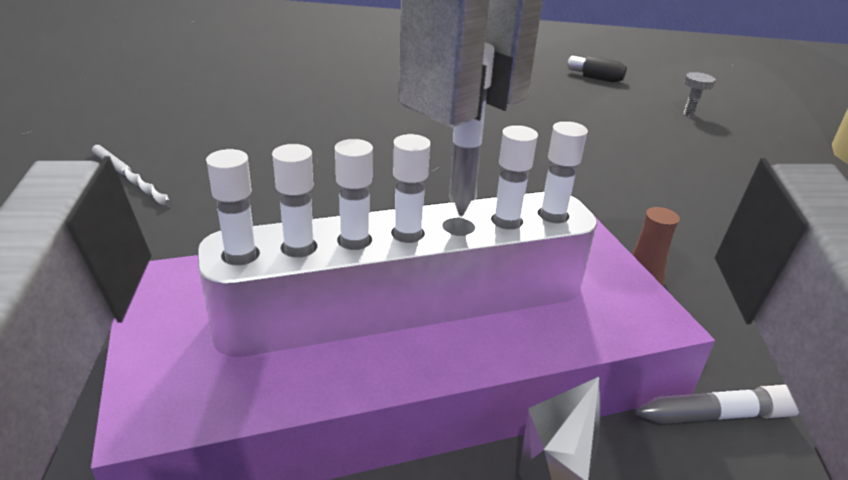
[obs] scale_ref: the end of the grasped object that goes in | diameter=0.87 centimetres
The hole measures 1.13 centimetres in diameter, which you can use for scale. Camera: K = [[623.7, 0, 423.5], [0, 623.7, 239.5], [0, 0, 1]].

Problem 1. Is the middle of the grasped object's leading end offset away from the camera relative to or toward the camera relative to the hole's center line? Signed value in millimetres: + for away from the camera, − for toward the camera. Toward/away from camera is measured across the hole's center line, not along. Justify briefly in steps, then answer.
Bottom at (460, 217), hole at (458, 226)
Gap along the axis ≈ 1.2 mm
Pushed straight in, it lands at (460, 220)
Its miss has a component of 6.1 px away from the camera
Scale that way ≈ 1.65 px/mm
Offset = 6.1 / 1.65 = 3.7 mm
Answer: 3.7

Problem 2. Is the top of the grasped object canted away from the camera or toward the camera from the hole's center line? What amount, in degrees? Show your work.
If it were straight, the grasped object would be seen about 58° from end-on
It's seen about 57° from end-on
Its top leans 58 - 57 = 1° toward the camera, so its bottom points away from the camera
Answer: 1° toward

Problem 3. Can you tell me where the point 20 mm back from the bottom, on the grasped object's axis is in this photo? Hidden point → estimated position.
(465, 163)

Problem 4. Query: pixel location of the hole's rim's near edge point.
(457, 235)

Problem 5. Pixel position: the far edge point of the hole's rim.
(459, 217)

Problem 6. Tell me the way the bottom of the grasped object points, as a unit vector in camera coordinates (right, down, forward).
[-0.04, 0.81, 0.58]

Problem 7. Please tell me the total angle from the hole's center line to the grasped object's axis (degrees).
1
